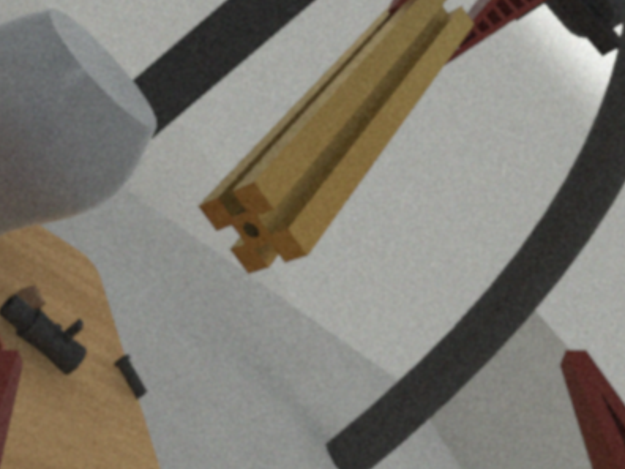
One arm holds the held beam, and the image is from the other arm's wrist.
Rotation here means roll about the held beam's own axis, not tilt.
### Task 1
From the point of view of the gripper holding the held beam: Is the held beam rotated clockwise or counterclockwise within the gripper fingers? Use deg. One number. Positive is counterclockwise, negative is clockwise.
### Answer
+8
